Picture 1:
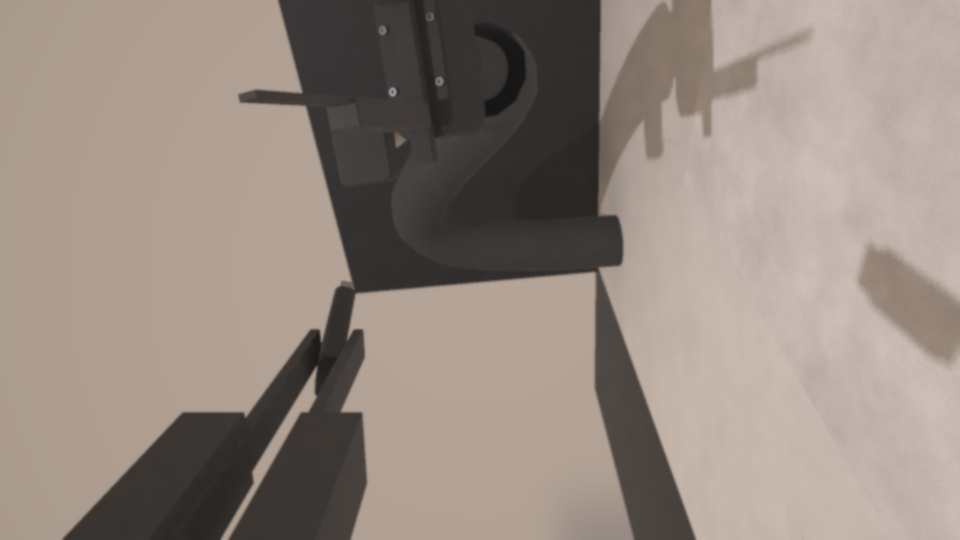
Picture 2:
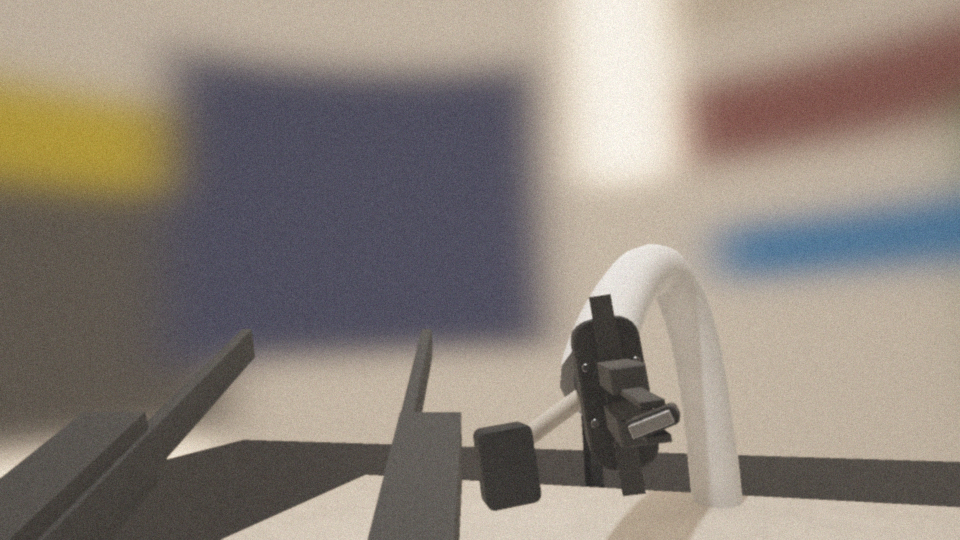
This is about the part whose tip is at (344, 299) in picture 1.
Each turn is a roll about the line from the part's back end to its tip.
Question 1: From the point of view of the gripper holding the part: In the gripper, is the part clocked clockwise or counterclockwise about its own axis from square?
Clockwise
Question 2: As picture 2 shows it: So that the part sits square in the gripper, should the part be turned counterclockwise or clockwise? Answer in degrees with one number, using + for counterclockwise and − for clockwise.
-16
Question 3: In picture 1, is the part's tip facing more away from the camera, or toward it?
Away
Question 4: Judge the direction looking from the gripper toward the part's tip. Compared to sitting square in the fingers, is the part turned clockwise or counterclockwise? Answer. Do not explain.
Clockwise
